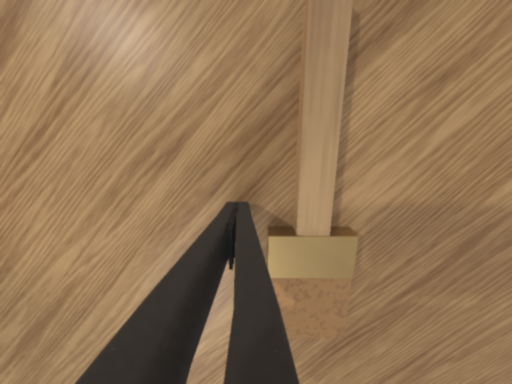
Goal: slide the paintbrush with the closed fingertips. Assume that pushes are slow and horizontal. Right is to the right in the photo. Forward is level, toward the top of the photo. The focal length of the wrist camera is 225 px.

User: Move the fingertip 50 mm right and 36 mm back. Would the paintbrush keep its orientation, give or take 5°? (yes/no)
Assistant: no
